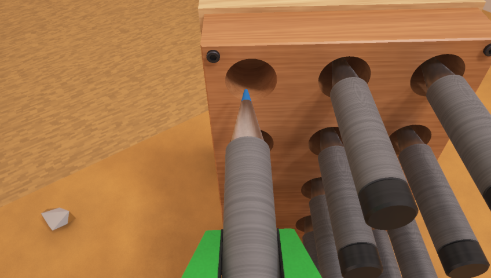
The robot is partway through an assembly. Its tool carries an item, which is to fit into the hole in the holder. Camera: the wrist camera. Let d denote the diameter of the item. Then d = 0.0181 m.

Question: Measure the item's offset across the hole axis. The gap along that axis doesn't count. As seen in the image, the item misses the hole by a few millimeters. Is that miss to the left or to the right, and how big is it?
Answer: To the left, 2.7 mm
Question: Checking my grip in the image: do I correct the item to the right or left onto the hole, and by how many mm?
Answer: Right, 2.7 mm
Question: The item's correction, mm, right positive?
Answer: 2.7 mm
